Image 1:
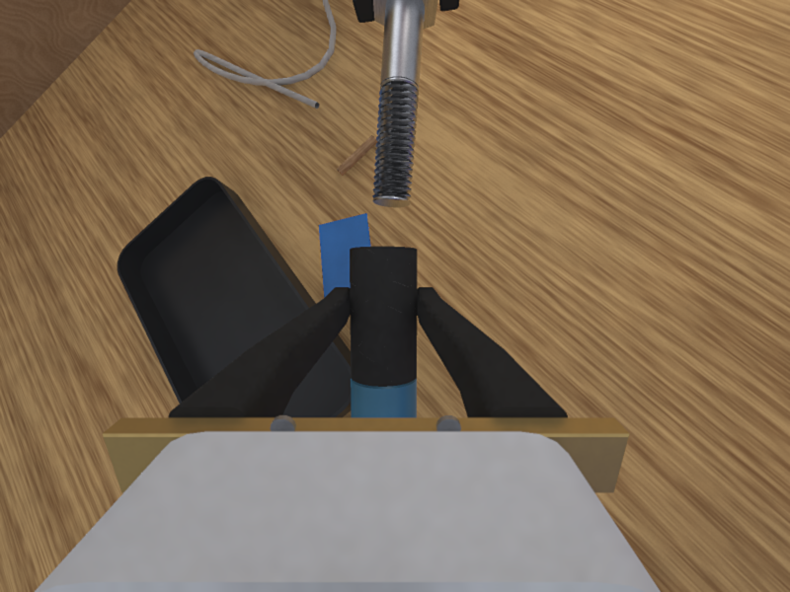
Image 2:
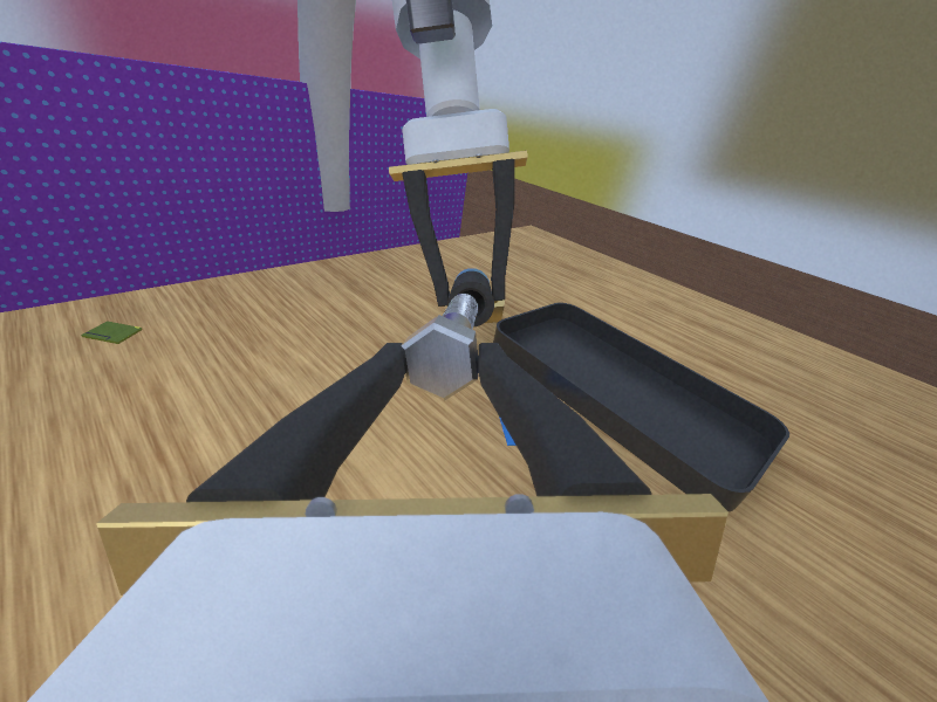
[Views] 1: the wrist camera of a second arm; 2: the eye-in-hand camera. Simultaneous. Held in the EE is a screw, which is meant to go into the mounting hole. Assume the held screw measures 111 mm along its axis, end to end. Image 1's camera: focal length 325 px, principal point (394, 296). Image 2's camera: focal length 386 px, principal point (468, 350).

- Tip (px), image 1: (391, 203)
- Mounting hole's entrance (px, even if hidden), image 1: (383, 249)
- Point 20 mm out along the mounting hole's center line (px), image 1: (383, 210)
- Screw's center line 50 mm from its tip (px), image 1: (398, 102)
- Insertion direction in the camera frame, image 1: [0.00, 1.00, 0.07]
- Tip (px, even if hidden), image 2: (464, 307)
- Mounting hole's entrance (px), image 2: (470, 304)
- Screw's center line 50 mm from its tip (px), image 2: (455, 326)
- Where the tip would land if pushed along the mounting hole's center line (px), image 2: (464, 301)
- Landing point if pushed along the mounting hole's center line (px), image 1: (391, 248)
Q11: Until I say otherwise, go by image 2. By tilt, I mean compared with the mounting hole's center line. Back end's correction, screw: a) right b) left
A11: a
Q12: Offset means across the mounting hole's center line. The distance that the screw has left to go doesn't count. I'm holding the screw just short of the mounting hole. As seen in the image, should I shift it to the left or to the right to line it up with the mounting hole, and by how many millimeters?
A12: To the right, 4.5 mm
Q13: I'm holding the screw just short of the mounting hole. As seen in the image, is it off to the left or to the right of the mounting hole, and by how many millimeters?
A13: To the left, 4.5 mm
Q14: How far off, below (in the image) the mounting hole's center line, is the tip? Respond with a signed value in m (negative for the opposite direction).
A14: -0.0028
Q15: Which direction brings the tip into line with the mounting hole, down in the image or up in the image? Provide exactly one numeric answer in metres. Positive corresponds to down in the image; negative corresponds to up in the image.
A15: +0.0028
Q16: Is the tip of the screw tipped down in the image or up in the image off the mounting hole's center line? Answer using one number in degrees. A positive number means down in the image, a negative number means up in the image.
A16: -1
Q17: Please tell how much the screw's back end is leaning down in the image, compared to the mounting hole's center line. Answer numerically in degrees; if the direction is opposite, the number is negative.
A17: +1
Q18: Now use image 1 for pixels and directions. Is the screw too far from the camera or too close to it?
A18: Too close to the camera, by 3.4 mm.
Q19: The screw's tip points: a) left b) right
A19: a
